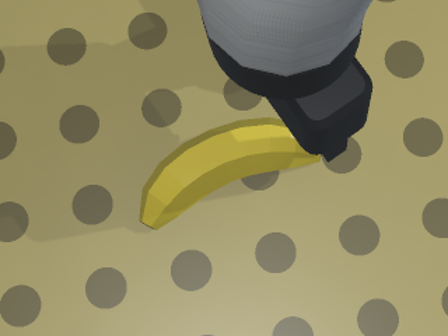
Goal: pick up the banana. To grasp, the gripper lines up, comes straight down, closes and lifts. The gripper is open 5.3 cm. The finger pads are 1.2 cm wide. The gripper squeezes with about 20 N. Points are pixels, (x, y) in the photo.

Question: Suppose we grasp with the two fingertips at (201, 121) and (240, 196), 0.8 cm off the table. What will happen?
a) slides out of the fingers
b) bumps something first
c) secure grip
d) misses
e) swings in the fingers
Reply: c
